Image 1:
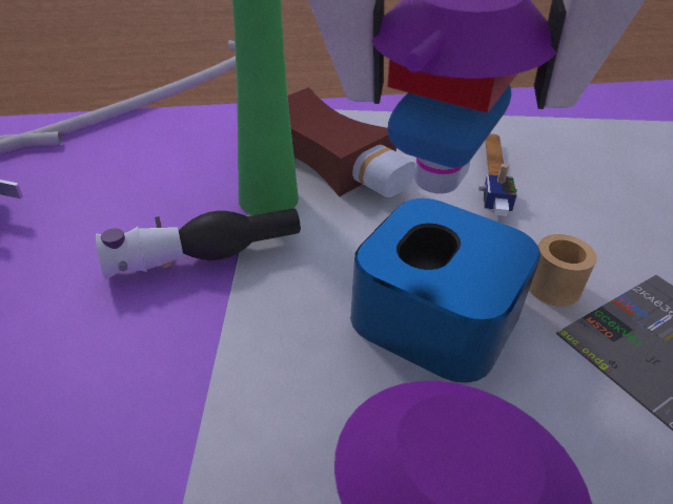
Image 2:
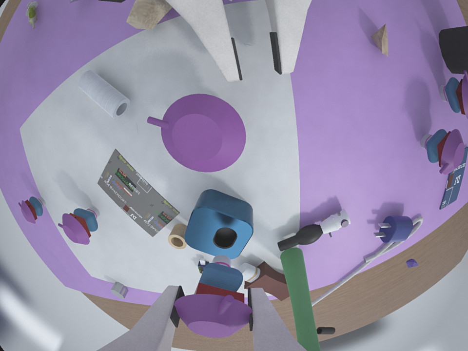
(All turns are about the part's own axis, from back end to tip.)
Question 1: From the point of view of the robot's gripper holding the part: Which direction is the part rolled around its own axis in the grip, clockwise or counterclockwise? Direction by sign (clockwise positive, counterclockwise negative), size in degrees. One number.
+20.9

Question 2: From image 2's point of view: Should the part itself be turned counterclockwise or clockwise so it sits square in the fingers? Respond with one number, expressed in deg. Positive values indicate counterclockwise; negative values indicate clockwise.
+20.9

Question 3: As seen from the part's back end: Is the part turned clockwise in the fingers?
Yes

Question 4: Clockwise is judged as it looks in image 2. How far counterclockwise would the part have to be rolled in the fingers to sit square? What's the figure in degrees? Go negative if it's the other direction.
+20.9
